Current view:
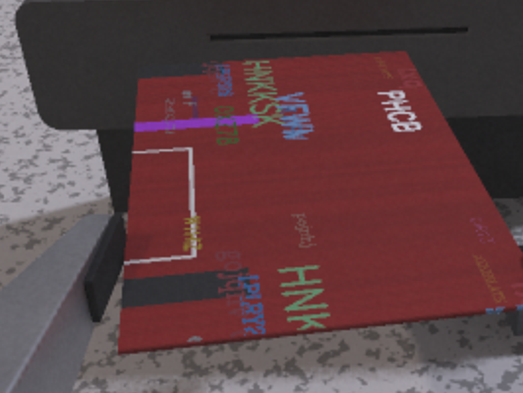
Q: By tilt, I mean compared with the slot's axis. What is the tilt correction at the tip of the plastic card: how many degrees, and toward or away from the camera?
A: 2° toward the camera

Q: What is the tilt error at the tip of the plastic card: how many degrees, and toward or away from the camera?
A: 2° away from the camera

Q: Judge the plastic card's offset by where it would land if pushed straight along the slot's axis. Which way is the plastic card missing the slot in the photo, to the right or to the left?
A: It's missing it to the left.

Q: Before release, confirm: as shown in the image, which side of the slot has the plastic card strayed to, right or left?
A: Left

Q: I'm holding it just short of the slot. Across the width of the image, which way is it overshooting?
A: To the left.

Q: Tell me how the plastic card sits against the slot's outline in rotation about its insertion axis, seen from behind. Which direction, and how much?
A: Clockwise, 2 degrees

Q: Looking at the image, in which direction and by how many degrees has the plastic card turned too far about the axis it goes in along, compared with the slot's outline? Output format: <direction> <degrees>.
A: clockwise 2

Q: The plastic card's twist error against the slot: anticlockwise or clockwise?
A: The twist error is clockwise.

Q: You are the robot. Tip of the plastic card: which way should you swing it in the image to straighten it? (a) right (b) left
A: a

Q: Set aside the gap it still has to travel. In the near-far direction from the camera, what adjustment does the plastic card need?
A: Move it nearer the camera.
